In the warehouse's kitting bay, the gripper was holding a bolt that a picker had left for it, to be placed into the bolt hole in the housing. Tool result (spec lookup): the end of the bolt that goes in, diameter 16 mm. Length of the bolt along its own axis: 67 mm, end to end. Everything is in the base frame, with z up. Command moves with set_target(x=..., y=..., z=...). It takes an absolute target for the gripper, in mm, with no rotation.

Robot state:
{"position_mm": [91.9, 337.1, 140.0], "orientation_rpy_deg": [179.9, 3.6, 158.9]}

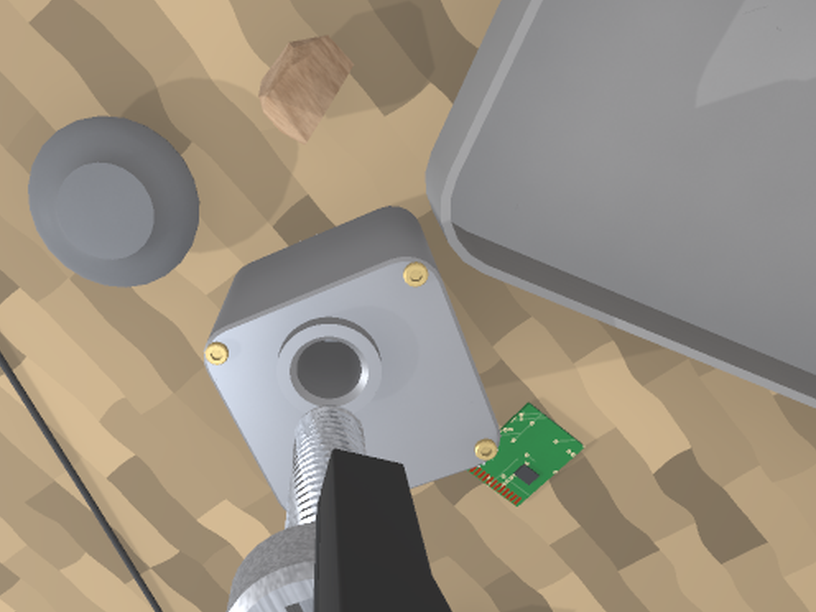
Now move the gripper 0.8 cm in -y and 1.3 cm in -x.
set_target(x=78.9, y=329.1, z=140.0)
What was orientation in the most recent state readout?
[179.9, 3.6, 158.9]
